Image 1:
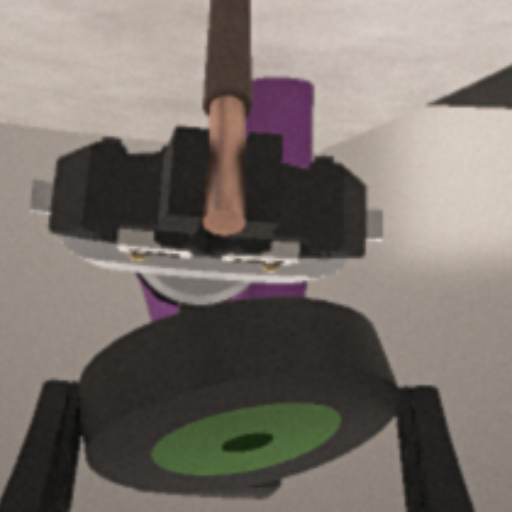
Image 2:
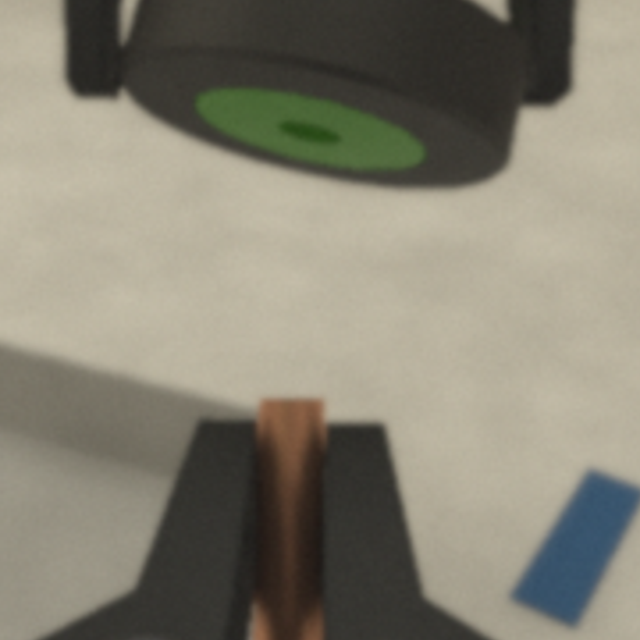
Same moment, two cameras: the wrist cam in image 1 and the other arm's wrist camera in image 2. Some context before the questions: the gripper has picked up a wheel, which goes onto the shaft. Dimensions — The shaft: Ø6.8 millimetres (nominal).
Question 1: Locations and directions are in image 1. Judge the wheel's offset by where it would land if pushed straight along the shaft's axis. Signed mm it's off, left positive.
-1.3 mm
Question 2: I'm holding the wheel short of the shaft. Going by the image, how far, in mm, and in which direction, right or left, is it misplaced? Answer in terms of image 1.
1.3 mm, right
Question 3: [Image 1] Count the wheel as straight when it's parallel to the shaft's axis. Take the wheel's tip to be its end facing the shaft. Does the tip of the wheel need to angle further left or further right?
Further right
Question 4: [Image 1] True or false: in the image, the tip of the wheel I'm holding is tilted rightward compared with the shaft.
False
